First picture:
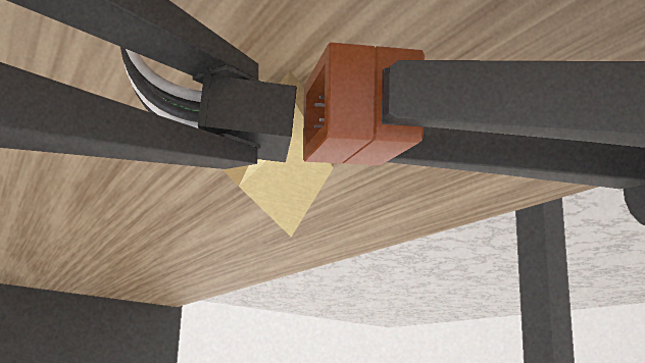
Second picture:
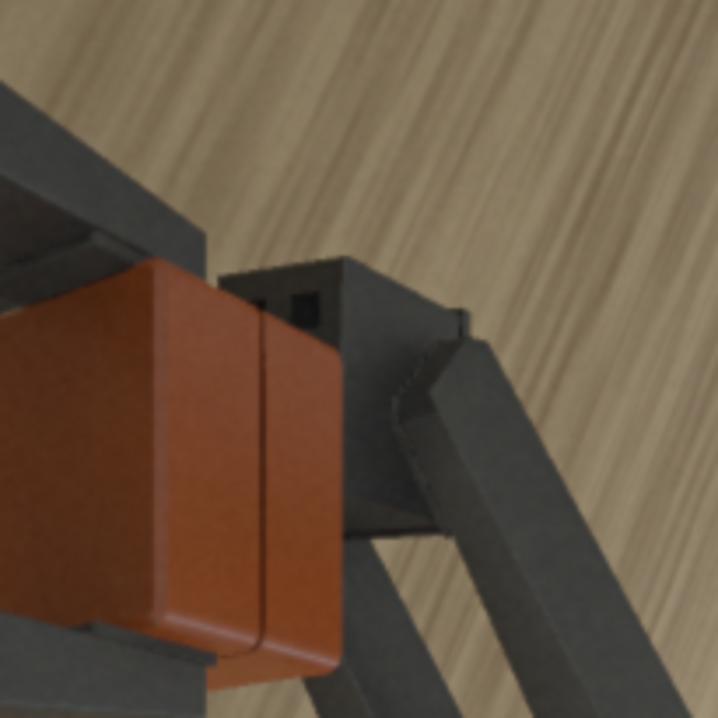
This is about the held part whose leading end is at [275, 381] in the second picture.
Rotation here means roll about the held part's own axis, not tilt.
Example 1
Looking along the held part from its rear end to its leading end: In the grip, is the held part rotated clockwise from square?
No
